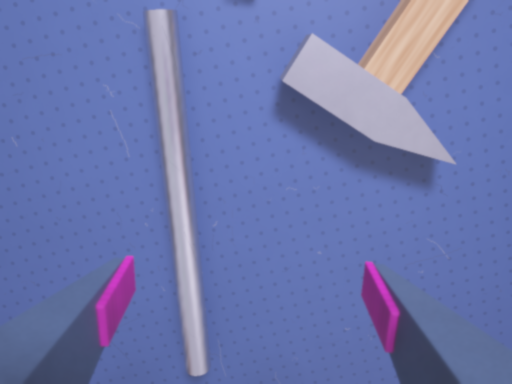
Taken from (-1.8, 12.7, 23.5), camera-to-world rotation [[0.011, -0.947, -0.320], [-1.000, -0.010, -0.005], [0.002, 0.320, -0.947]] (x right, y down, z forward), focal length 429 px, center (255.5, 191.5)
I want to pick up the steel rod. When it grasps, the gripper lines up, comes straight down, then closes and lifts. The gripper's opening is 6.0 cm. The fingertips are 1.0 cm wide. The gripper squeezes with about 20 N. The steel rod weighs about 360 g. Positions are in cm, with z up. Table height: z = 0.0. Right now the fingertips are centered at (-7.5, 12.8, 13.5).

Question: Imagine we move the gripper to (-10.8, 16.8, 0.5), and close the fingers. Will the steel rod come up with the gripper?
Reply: Yes.
